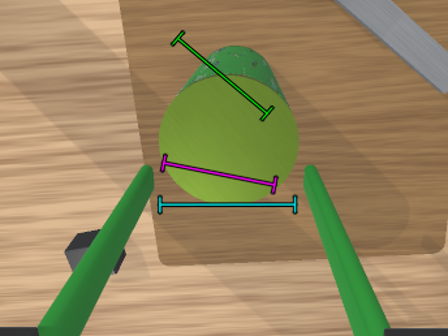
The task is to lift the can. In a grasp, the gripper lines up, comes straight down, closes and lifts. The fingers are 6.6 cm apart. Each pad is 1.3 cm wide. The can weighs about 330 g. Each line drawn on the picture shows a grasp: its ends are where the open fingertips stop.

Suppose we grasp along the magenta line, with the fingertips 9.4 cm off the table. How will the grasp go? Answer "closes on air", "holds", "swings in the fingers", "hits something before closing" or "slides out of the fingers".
slides out of the fingers
